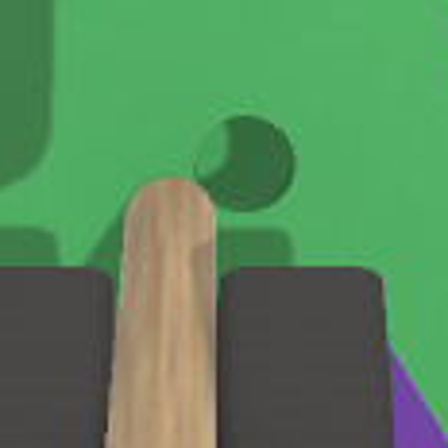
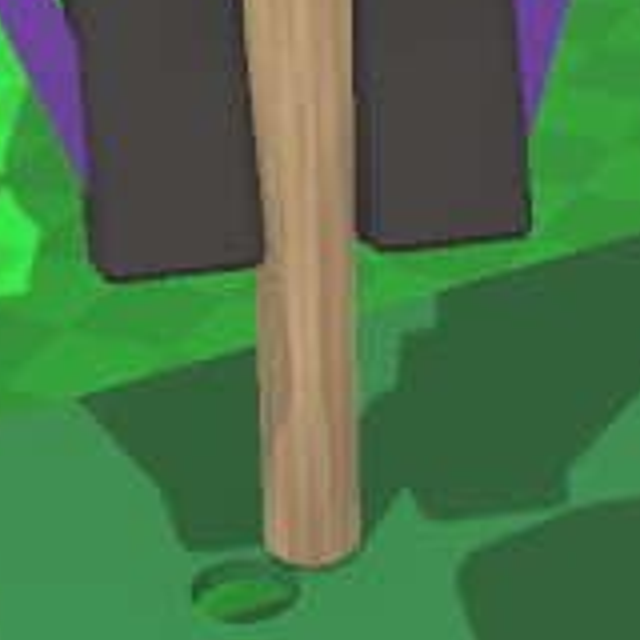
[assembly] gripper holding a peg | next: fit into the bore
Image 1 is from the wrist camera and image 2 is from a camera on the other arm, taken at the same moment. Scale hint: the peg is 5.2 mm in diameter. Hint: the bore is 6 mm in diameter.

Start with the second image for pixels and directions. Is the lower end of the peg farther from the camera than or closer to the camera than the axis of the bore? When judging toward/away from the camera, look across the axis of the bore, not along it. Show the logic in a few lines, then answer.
The second image: tip at [312, 544], bore at [245, 589]
The first image: tip at [170, 217], bore at [244, 164]
Let g be the gap along the axis, d the offset away from the second image's camera, and s the offset to the right in the second image
s ≈ 3.8 mm
In the second image it looks 2.3 mm out along the axis: 0.8 g + 0.6 d - 0.01 s = 2.3
In the first image it looks 2.7 mm out along the axis: 0.34 g + 0.92 d - 0.2 s = 2.7
Solving: g = 0.1 mm, d = 3.7 mm
Final answer: farther
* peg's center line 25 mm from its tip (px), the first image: [163, 397]
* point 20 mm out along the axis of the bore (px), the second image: [227, 269]
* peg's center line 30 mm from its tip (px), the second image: [299, 51]
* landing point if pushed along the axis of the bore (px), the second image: [312, 546]
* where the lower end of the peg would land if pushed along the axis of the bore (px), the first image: [170, 216]
